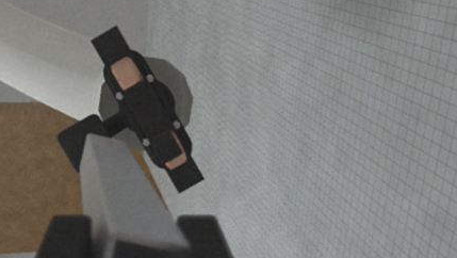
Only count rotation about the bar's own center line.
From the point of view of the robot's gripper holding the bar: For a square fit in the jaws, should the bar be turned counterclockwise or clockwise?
counterclockwise
